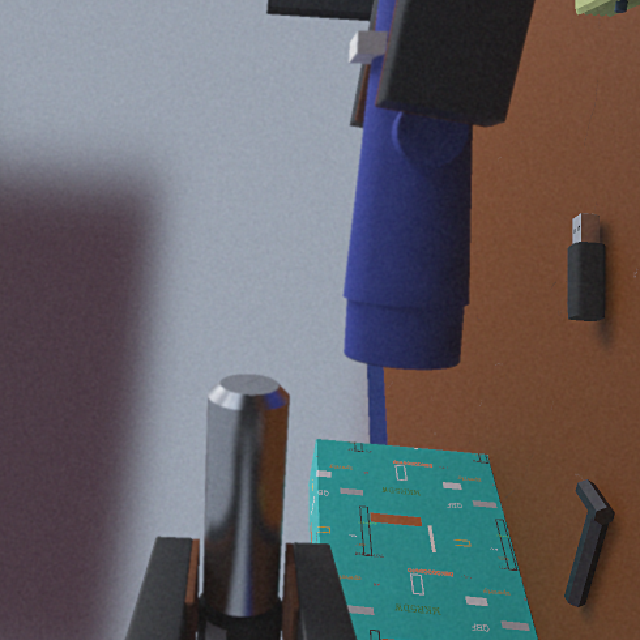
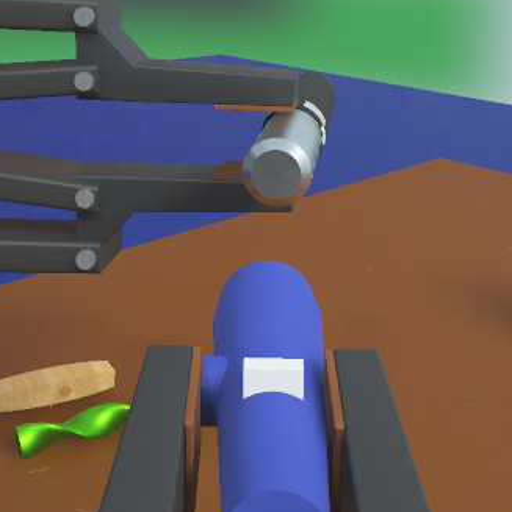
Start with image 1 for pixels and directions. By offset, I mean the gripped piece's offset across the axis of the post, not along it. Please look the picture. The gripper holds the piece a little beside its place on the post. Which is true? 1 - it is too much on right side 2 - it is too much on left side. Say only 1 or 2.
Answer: 1
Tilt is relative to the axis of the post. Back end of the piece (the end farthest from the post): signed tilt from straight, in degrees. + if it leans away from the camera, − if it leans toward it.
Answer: 7°
